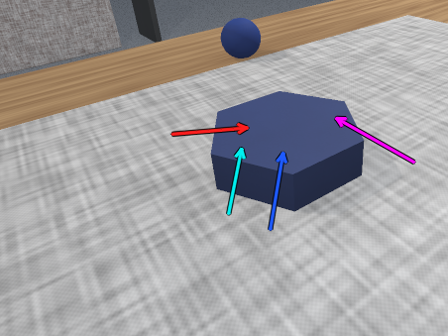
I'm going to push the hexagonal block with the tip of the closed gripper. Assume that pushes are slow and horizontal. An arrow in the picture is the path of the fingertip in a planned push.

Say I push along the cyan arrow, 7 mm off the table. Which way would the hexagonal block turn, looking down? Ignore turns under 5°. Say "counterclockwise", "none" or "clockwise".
clockwise

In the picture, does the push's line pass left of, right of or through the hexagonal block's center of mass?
Left of it

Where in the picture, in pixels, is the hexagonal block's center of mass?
[285, 141]

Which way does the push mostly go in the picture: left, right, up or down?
up

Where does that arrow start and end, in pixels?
From [228, 213] to [241, 149]
